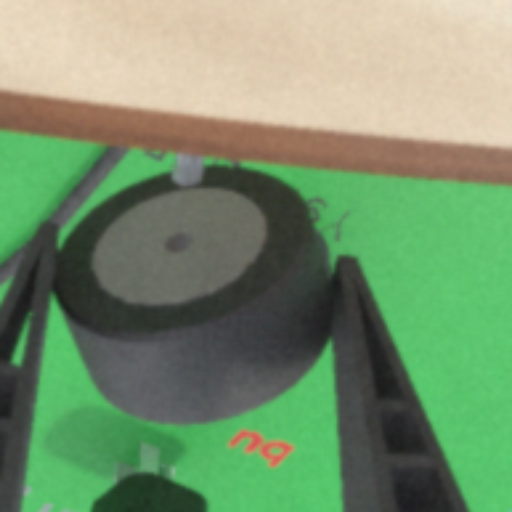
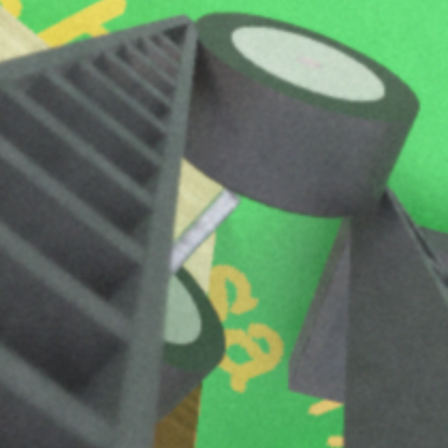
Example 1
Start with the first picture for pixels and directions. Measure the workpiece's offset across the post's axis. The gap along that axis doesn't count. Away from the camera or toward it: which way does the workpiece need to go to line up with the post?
away
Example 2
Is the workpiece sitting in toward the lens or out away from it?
in
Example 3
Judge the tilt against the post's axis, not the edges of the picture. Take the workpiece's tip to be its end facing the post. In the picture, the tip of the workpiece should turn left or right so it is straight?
right
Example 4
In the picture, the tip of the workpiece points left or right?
left
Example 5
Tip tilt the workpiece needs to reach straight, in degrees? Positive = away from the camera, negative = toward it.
-2.1°
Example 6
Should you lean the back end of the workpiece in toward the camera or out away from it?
away
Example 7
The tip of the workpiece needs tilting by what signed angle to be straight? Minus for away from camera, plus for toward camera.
+2.1°
